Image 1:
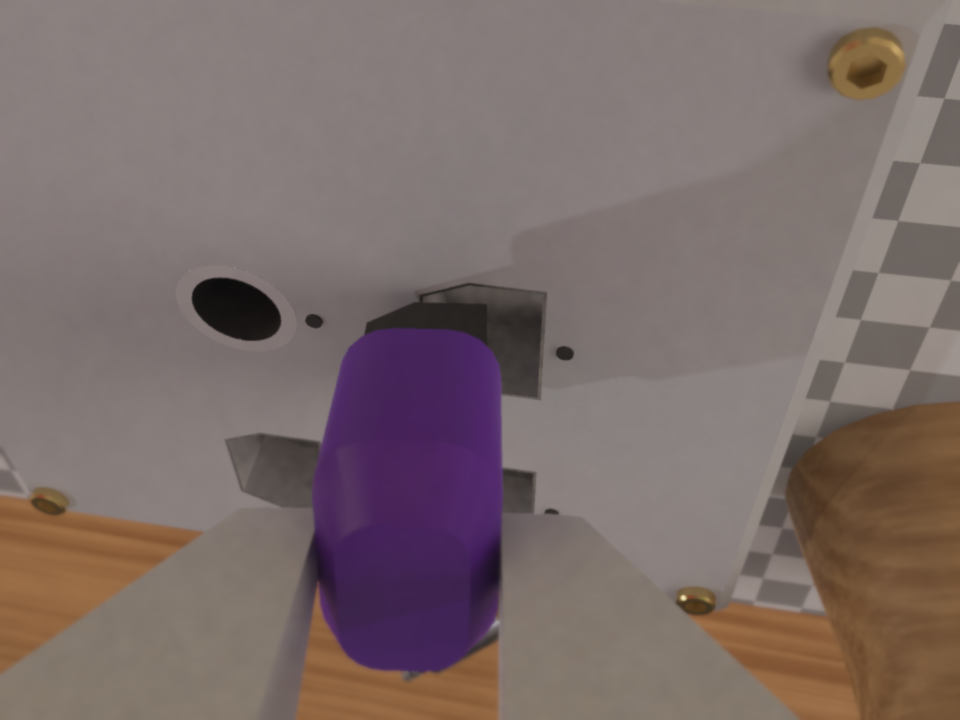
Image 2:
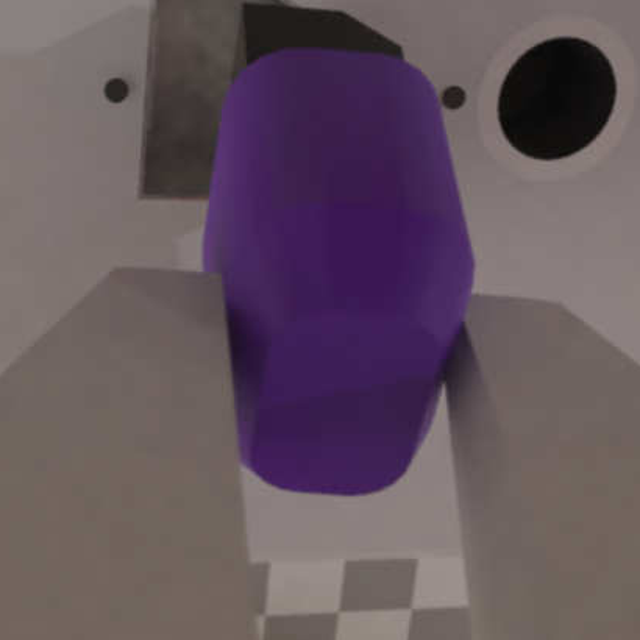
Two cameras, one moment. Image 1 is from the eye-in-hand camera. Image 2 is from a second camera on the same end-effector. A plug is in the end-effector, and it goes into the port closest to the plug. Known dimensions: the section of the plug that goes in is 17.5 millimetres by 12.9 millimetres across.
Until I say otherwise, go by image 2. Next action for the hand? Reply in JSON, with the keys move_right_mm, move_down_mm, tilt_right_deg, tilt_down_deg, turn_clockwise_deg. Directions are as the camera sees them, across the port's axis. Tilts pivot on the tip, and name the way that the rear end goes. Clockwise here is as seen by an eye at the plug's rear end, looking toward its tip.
{"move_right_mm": -5.4, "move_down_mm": 0.0, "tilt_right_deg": 10, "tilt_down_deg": -19, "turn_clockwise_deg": 0}
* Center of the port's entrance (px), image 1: (482, 341)
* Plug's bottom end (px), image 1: (426, 371)
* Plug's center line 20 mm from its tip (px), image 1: (415, 480)
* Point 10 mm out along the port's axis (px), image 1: (466, 410)
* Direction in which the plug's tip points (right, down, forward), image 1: [0.01, -0.51, 0.86]
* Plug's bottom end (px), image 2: (306, 105)
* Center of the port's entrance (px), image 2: (227, 92)
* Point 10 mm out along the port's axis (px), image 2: (256, 121)
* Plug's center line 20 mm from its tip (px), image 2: (324, 256)
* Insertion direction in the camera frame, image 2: [-0.16, -0.41, 0.90]
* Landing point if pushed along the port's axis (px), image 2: (290, 90)
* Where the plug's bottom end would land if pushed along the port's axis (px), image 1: (436, 337)

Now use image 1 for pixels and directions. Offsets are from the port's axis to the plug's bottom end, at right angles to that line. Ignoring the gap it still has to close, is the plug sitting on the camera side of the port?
No

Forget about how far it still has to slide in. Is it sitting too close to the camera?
No
